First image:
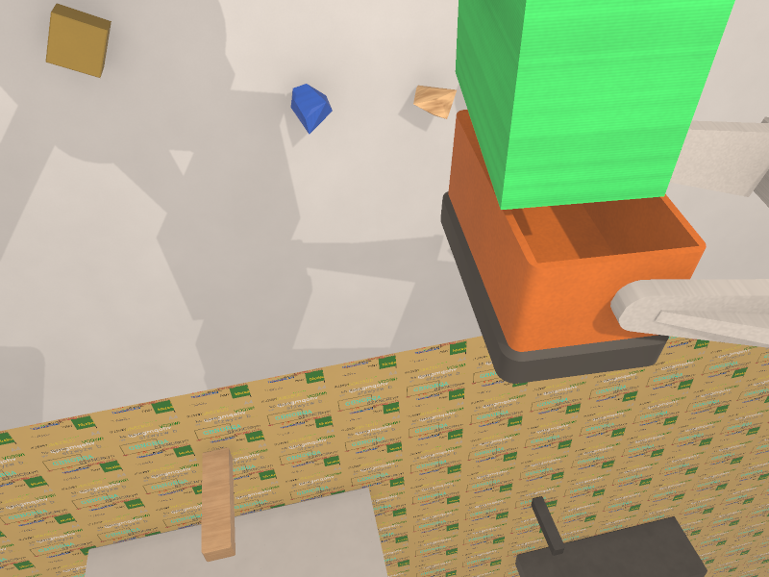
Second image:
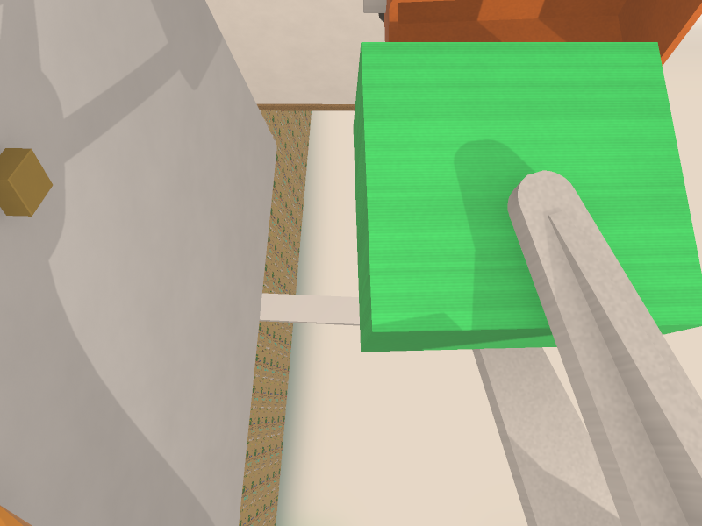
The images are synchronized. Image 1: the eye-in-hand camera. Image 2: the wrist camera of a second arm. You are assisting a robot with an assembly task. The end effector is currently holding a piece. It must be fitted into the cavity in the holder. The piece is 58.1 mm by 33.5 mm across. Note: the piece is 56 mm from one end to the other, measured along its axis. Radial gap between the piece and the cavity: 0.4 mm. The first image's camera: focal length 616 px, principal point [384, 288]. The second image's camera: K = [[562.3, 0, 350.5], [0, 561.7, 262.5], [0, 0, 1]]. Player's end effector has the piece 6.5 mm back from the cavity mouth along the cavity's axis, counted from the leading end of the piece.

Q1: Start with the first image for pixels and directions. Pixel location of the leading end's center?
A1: [545, 126]
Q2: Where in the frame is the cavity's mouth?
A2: [565, 171]
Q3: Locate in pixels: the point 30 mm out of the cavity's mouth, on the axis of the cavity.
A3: [598, 43]
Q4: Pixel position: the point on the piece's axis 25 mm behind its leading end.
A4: [563, 19]
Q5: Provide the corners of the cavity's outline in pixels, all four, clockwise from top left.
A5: [462, 113], [585, 103], [699, 245], [537, 263]
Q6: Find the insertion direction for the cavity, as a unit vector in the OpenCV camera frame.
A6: [-0.01, 0.71, 0.71]
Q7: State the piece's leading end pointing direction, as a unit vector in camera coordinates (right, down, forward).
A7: [0.04, 0.69, 0.72]
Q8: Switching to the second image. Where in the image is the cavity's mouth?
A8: [529, 54]
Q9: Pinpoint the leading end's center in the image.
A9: [487, 89]
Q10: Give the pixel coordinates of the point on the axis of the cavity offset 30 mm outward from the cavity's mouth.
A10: [545, 178]
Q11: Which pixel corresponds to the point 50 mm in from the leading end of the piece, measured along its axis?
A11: [509, 312]
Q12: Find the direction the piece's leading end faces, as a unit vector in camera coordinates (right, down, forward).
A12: [-0.03, -0.97, 0.25]
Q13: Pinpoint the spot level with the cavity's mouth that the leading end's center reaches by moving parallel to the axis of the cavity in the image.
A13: [484, 64]
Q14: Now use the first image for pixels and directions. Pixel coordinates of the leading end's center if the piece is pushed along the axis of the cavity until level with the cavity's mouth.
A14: [540, 150]
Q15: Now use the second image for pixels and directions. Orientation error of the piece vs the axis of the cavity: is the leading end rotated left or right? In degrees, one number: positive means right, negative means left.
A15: 0
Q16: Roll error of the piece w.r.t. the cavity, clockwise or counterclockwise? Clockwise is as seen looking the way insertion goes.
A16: Clockwise
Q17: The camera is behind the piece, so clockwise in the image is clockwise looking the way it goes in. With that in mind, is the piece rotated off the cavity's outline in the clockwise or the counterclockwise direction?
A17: It's rotated off in the clockwise direction.
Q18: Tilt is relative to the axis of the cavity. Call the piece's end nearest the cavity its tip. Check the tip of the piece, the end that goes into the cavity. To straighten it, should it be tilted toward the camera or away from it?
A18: Away from it
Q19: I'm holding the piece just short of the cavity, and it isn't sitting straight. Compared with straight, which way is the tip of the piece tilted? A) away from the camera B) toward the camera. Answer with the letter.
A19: B
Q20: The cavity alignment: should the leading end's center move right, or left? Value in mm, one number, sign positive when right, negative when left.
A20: 9.7
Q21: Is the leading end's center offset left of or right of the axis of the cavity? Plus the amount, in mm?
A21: Left, 9.7 mm
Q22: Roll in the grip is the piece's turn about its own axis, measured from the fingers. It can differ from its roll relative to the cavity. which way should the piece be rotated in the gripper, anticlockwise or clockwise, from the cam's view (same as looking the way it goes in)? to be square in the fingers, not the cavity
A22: clockwise
